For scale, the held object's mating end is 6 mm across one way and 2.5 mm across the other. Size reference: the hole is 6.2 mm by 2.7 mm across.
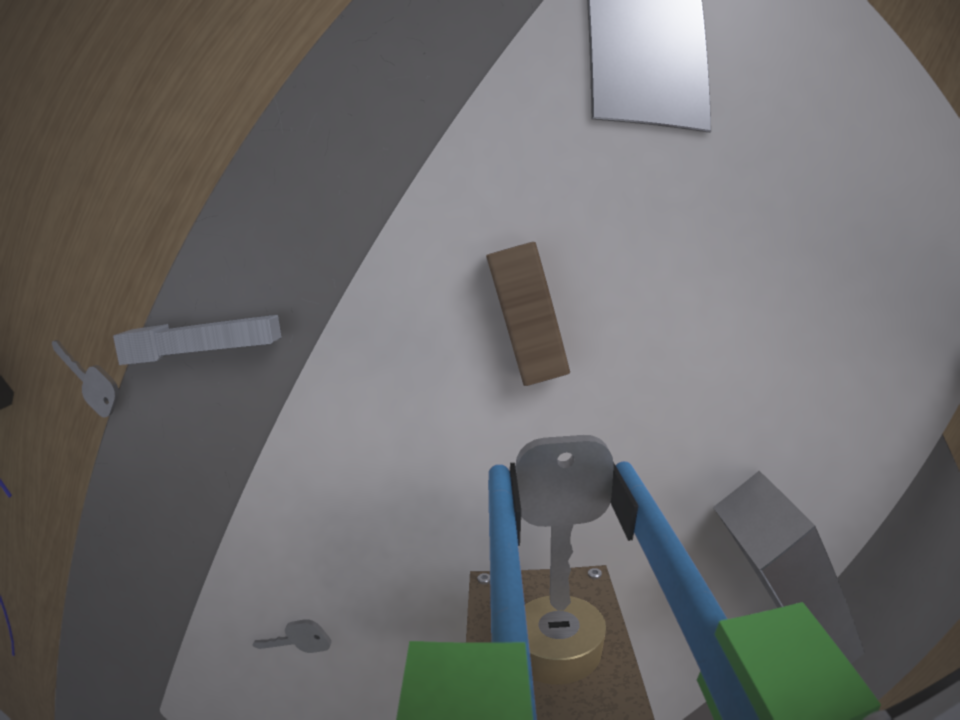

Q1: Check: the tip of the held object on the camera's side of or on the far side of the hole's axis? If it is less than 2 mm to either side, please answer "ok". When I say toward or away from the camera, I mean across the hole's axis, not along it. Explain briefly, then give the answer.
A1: Tip at [560, 607], hole at [559, 624]
Gap along the axis ≈ 6.5 mm
Pushed straight in, it lands at [558, 622]
Its miss has a component of 1.8 px away from the camera
Scale that way ≈ 2.35 px/mm
Offset = 1.8 / 2.35 = 0.8 mm
So: ok

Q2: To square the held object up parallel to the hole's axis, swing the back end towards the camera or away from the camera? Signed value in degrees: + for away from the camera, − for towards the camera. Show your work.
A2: Tip at [560, 607]
50 mm back along its center line: [564, 454]
If it were straight, that would be at [570, 452]
The difference has a component of 2.2 px towards the camera
At about 1.84 px/mm, that's 2.2 / 1.84 = 1.2 mm
Its back end leans asin(1.2 / 50) = 1° that way, so its tip points away from the camera
So: 1

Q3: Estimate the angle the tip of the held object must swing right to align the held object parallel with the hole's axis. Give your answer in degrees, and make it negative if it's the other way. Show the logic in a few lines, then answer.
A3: Tip at [560, 607]
50 mm back along its center line: [564, 454]
If it were straight, that would be at [570, 452]
The difference has a component of 5.3 px left
At about 4.25 px/mm, that's 5.3 / 4.25 = 1.2 mm
Its back end leans asin(1.2 / 50) = 1° that way, so its tip points right
So: -1

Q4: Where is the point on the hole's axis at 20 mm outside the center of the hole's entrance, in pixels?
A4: [563, 574]

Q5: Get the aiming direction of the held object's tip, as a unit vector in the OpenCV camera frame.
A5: [0.06, 0.96, 0.26]

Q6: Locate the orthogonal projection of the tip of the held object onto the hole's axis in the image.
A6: [560, 609]

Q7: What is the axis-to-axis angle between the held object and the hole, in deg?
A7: 2 degrees
